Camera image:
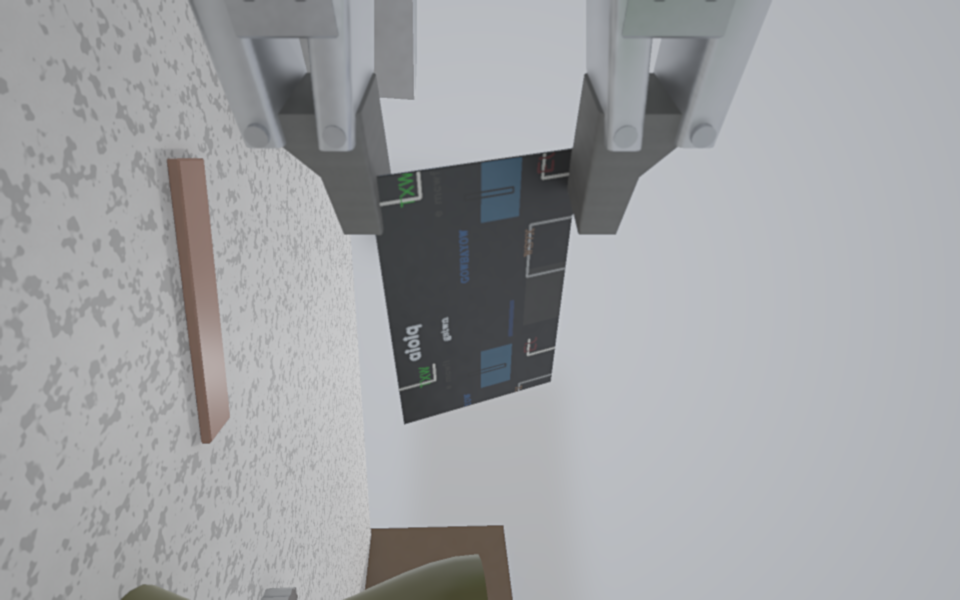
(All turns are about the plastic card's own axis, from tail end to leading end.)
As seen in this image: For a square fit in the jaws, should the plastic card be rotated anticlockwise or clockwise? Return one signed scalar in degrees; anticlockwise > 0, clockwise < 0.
-21
